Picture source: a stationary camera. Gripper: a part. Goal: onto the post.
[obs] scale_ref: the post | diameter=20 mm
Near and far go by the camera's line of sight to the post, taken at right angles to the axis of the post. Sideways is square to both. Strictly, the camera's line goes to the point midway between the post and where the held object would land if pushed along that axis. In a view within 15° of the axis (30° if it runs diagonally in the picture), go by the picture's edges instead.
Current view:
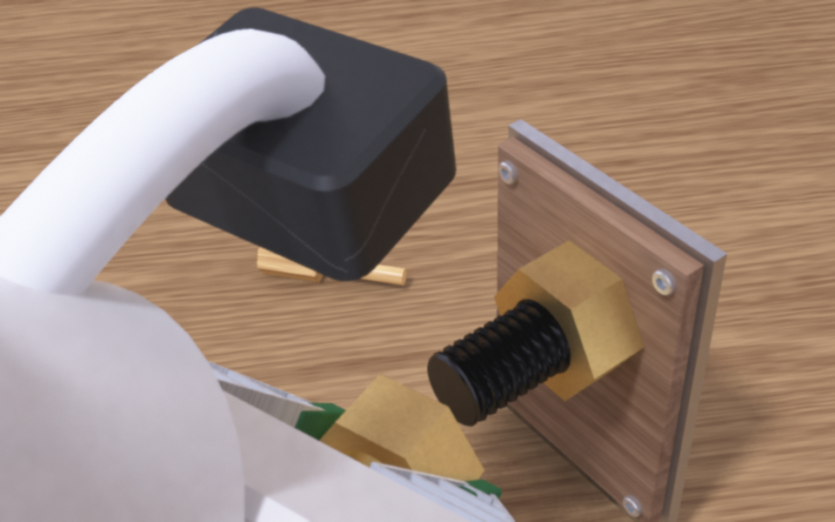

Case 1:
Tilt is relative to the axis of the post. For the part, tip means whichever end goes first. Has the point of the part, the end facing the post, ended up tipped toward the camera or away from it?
Away from it
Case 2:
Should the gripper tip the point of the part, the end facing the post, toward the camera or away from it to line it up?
Toward the camera
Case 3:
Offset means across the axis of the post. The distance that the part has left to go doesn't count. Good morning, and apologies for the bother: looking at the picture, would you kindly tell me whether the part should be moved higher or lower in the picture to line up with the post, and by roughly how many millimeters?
Higher, by 4.6 mm
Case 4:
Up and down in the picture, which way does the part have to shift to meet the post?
Up
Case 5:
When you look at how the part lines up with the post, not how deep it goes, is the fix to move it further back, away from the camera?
No
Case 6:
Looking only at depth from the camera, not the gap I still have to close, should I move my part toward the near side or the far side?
Toward the near side.
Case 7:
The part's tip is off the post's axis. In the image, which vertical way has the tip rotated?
Up
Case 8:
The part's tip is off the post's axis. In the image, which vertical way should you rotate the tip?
Down
